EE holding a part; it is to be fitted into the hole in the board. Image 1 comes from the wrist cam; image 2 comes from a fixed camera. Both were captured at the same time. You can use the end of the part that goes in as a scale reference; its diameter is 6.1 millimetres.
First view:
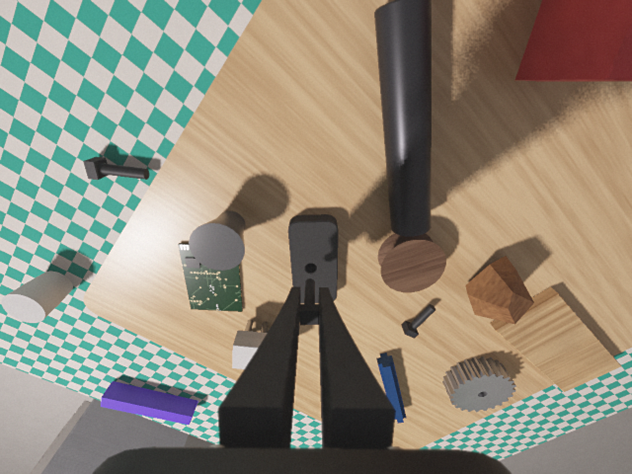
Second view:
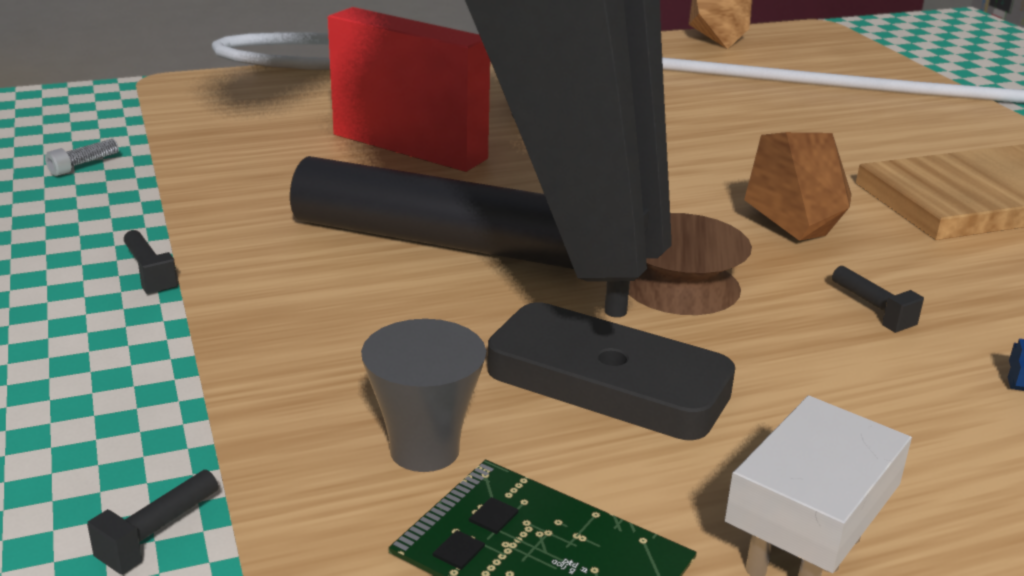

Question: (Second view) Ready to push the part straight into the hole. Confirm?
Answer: Yes. It's lined up and straight, so push it straight in.
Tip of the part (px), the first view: x=310, y=282
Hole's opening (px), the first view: x=311, y=268
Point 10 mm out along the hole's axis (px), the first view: x=310, y=277
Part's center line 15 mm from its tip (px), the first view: x=309, y=299
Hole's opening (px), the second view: x=612, y=356
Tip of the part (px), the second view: x=615, y=311
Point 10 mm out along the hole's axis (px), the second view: x=615, y=325
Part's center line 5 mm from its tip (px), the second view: x=617, y=295
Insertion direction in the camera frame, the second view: [-0.03, 0.87, 0.50]
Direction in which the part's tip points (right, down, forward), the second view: [-0.03, 0.87, 0.50]
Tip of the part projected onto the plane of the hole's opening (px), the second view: x=611, y=357
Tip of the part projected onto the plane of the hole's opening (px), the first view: x=310, y=268
